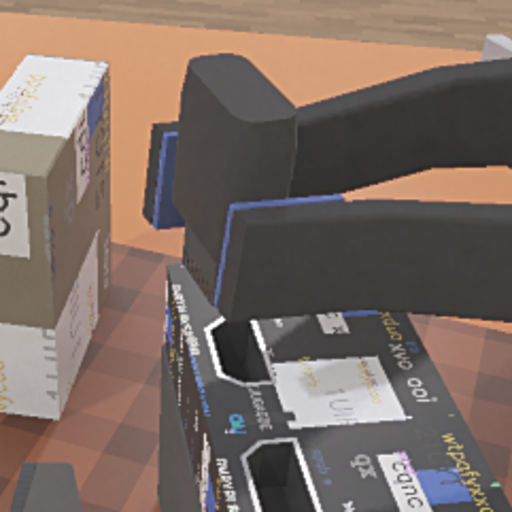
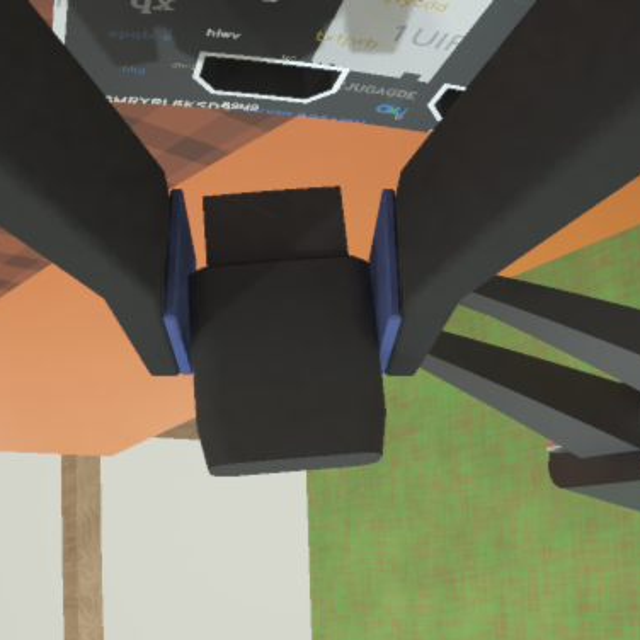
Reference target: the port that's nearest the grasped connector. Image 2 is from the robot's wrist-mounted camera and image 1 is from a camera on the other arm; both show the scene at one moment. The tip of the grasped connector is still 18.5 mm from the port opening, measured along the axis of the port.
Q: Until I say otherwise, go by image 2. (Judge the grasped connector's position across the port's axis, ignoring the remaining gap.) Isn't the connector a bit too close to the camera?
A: No
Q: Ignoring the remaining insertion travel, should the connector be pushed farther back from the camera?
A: No.
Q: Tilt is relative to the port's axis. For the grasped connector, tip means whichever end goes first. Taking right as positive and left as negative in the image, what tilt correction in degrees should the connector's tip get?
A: 3.1°
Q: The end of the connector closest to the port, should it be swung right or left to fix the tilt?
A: It should be swung right.
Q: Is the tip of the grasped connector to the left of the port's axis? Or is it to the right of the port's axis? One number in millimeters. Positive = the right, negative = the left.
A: 0
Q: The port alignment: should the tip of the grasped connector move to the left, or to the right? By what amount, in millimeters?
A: 0 mm
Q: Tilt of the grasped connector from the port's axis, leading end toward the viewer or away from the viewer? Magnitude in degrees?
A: Away, 1.1°
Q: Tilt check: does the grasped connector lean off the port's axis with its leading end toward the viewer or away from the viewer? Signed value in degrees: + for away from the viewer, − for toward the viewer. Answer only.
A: 1.1
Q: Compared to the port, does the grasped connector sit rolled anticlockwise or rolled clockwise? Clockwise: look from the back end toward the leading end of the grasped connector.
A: Anticlockwise
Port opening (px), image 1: (238, 350)
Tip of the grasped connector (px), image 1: (217, 280)
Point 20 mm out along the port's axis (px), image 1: (245, 267)
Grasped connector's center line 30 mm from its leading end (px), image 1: (234, 139)
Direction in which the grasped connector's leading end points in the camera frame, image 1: [-0.09, 0.75, 0.65]
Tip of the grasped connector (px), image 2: (271, 202)
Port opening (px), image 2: (267, 78)
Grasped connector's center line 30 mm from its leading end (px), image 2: (289, 396)
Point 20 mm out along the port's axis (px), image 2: (271, 194)
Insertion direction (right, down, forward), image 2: [-0.03, -1.00, 0.09]
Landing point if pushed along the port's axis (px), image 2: (268, 98)
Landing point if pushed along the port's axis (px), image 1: (212, 356)
